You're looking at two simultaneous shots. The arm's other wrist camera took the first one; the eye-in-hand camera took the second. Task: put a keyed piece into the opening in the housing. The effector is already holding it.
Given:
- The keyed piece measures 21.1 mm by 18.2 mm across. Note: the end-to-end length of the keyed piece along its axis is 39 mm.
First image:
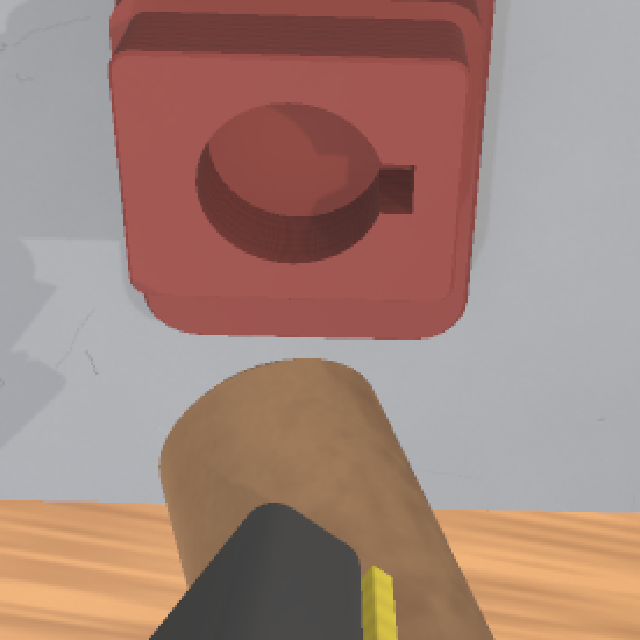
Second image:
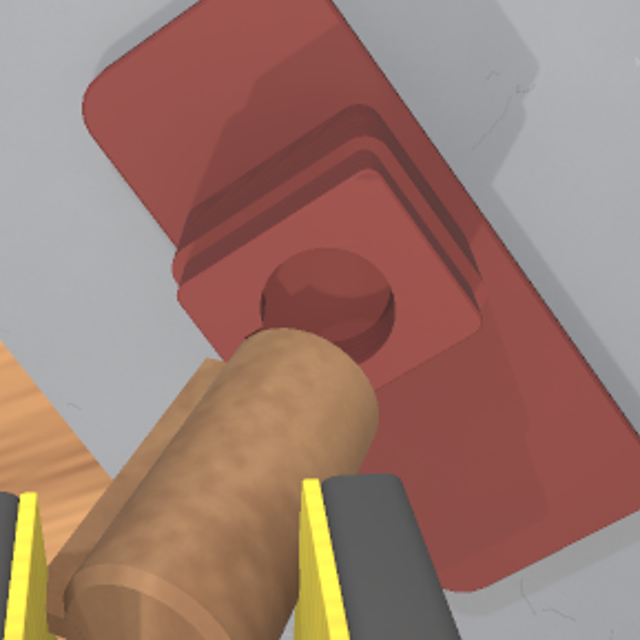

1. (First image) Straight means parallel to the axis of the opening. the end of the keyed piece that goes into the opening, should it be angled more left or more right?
right

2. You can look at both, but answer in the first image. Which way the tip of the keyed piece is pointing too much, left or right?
It points too much to the left.

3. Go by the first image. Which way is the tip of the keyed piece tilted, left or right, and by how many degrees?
Left, 21 degrees

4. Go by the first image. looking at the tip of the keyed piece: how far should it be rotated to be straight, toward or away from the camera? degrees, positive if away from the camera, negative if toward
+3°

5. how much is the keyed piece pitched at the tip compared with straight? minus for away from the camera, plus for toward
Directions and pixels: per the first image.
+3°

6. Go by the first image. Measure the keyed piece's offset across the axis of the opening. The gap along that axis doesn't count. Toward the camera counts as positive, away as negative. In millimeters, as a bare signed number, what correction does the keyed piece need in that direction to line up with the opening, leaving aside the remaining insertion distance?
4.8

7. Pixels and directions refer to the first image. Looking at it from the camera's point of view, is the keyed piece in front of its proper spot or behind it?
behind

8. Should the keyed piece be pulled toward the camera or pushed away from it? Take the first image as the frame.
pulled

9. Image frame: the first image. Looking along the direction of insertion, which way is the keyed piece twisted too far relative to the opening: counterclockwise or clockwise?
clockwise

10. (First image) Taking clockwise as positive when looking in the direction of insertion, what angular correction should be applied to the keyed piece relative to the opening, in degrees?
-34°

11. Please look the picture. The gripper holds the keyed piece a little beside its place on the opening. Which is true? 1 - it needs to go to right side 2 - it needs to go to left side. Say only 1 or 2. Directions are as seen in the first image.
2
